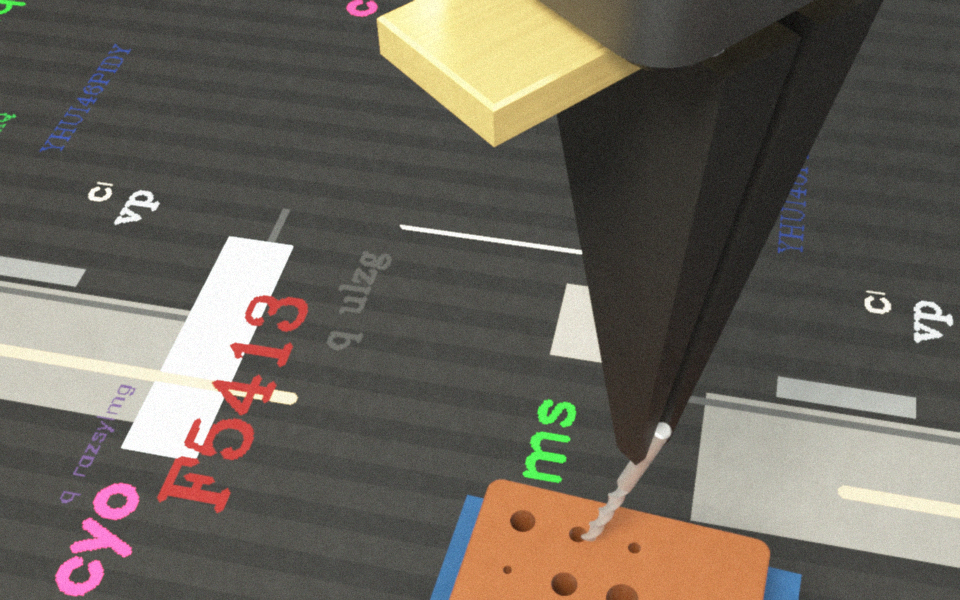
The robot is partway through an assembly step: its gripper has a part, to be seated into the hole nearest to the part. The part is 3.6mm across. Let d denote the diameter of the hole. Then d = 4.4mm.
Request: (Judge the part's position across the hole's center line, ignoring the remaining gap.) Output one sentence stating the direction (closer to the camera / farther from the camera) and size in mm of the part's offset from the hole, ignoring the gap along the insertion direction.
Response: The part is 1.6 mm closer to the camera.

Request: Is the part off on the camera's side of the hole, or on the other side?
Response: the camera's side

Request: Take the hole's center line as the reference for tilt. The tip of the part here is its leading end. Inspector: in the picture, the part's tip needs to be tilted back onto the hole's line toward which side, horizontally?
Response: Right

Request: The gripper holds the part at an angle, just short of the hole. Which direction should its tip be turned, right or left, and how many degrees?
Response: Right, 11.4 degrees

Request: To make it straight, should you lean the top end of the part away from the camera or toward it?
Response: away

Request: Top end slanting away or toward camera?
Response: toward

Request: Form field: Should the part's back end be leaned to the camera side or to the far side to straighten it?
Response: The back end should be leaned 10.4° to the far side.

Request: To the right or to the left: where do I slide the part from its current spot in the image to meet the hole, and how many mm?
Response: To the left, 2.5 mm

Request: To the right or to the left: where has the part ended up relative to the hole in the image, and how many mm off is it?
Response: To the right, 2.5 mm
